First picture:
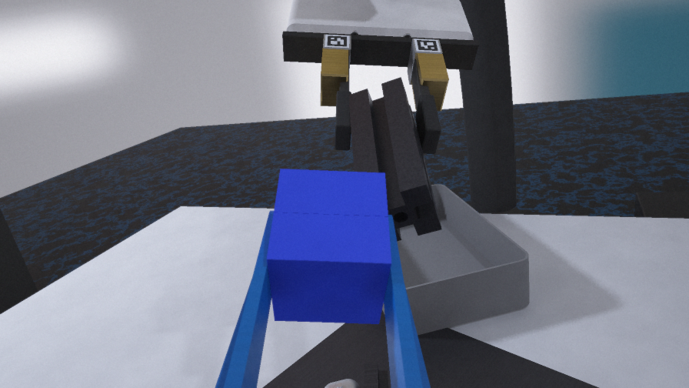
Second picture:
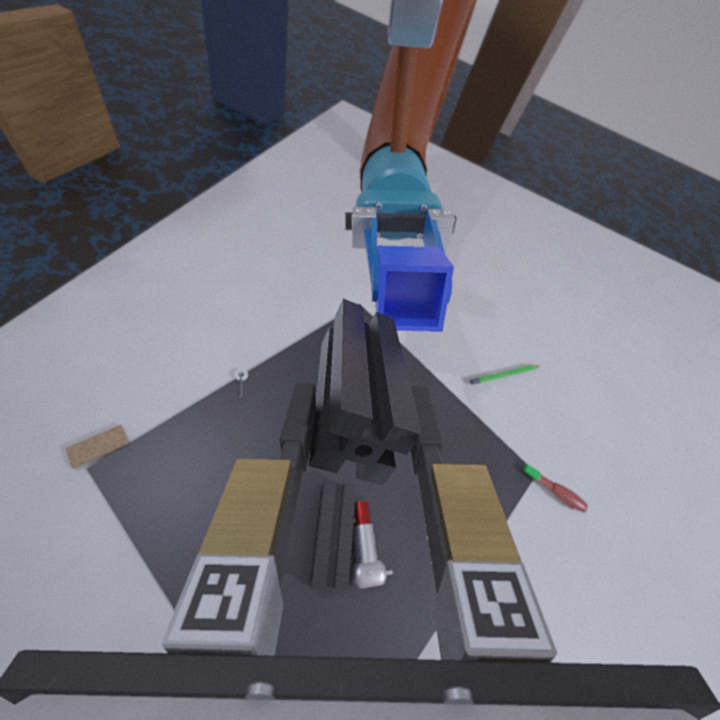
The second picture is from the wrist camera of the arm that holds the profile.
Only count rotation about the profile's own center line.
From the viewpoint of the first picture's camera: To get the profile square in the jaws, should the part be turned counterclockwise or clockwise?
clockwise

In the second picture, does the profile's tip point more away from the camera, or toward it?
away

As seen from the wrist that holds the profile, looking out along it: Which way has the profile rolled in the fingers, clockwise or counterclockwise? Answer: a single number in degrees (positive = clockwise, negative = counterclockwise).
+23
